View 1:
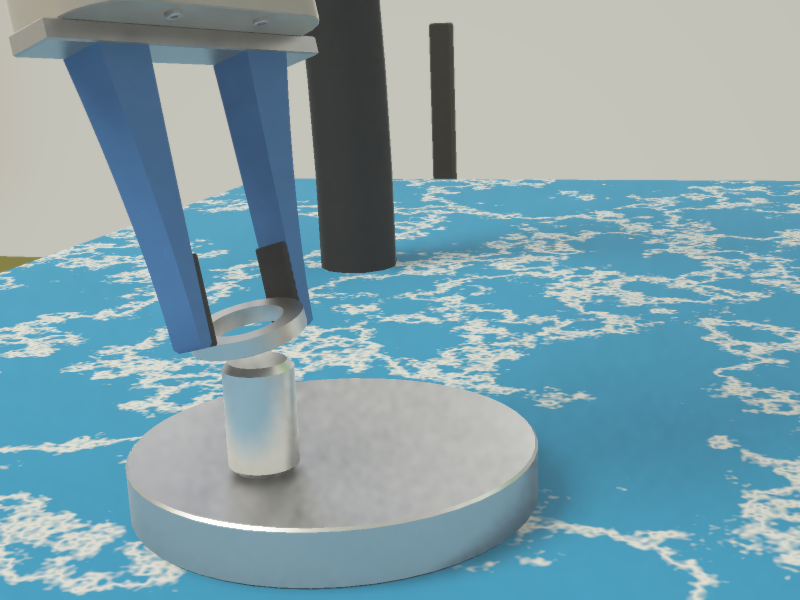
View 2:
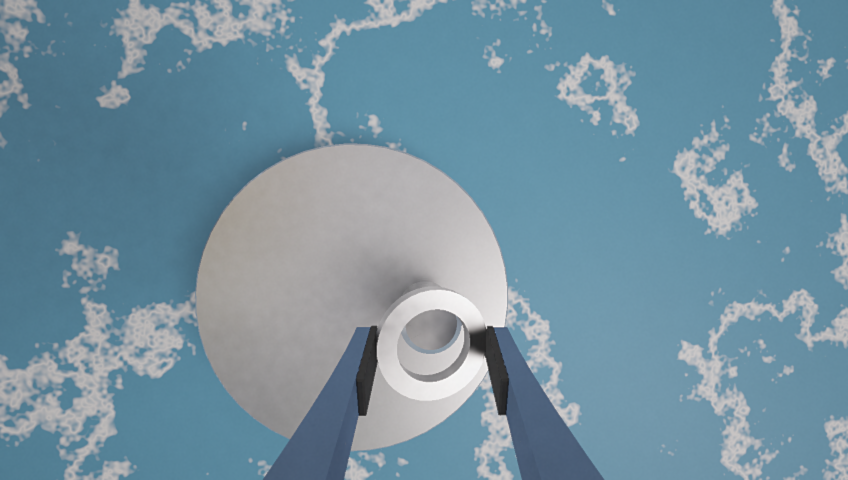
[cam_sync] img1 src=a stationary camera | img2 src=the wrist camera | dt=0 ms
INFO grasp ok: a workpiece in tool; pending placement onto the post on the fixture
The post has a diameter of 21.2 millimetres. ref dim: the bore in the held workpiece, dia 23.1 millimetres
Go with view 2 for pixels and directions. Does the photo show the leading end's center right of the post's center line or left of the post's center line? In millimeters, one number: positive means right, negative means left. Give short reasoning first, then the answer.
Leading end at (429, 340), post at (431, 324)
Gap along the axis ≈ 6.3 mm
Pushed straight on, it lands at (428, 334)
Its miss has a component of 3.1 px left
Scale that way ≈ 3.0 px/mm
Offset = 3.1 / 3.0 = 1.0 mm
Answer: -1.0

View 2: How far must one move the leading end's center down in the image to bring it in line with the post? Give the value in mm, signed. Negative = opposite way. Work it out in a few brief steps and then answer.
Leading end at (429, 340), post at (431, 324)
Gap along the axis ≈ 6.3 mm
Pushed straight on, it lands at (428, 334)
Its miss has a component of 10.4 px down in the image
Scale that way ≈ 2.99 px/mm
Offset = 10.4 / 2.99 = 3.5 mm
Answer: -3.5

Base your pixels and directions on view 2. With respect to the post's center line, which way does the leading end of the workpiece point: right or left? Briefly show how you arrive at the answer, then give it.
Leading end at (429, 340)
10 mm back along its center line: (438, 352)
If it were straight, that would be at (432, 349)
The difference has a component of 6.2 px right
At about 3.43 px/mm, that's 6.2 / 3.43 = 1.8 mm
Its back end leans asin(1.8 / 10) = 10° that way, so its leading end points left
Answer: left

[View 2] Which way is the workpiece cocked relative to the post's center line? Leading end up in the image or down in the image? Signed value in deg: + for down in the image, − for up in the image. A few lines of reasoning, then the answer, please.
Leading end at (429, 340)
10 mm back along its center line: (438, 352)
If it were straight, that would be at (432, 349)
The difference has a component of 3.2 px down in the image
At about 3.42 px/mm, that's 3.2 / 3.42 = 0.9 mm
Its back end leans asin(0.9 / 10) = 5° that way, so its leading end points up in the image
Answer: -5

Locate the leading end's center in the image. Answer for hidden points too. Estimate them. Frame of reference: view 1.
(249, 336)

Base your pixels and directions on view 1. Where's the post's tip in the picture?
(257, 360)

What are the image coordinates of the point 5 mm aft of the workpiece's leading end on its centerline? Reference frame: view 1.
(245, 321)

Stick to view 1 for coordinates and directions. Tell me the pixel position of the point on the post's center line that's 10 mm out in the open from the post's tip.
(255, 326)

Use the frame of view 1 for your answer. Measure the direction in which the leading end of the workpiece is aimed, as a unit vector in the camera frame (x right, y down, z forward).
[0.22, 0.92, 0.32]

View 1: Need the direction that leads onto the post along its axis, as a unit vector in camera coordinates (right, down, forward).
[0.04, 0.97, 0.24]

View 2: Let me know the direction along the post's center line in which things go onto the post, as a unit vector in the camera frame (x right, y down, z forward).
[-0.08, -0.03, 1.00]

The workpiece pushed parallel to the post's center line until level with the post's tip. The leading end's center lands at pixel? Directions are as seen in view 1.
(251, 357)

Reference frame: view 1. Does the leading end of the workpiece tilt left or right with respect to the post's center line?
right

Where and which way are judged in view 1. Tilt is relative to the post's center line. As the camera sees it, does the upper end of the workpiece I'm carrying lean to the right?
No

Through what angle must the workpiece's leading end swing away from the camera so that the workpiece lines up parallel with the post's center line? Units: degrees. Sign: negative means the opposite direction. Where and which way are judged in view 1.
-4

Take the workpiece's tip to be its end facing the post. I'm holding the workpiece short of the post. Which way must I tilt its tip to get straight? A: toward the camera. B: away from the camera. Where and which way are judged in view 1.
A
